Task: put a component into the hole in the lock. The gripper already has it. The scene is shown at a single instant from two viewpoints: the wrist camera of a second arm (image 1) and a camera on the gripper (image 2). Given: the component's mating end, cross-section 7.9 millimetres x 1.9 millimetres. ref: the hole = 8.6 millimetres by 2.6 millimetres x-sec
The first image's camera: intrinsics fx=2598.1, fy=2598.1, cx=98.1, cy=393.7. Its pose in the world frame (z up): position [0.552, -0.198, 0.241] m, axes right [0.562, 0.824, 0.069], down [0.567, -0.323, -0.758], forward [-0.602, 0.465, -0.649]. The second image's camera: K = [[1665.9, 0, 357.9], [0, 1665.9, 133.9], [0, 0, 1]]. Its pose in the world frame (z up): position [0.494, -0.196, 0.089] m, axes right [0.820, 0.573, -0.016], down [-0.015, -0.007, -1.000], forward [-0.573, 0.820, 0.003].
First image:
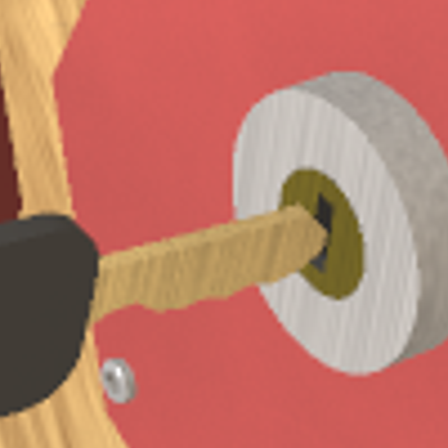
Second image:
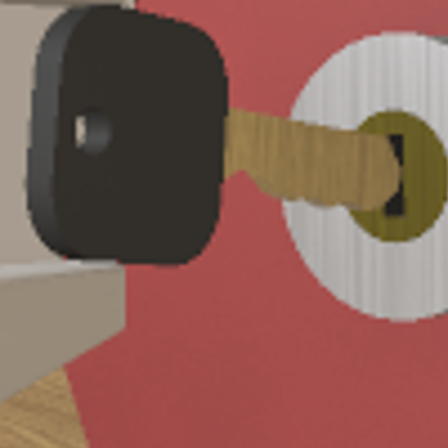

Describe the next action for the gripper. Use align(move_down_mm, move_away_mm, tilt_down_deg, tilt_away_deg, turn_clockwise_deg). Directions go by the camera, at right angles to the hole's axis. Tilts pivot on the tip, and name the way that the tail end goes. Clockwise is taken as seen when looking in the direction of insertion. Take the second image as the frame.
align(-0.1, 0.0, 6, 1, -1)
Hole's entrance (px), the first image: (321, 233)
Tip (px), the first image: (318, 235)
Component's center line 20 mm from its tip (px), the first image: (161, 278)
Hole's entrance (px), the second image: (393, 176)
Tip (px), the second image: (392, 177)
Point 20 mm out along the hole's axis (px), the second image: (275, 182)
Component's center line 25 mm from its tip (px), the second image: (243, 155)
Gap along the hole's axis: 0.3 mm
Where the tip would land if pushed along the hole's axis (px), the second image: (393, 177)
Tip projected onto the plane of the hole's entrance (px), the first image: (321, 234)
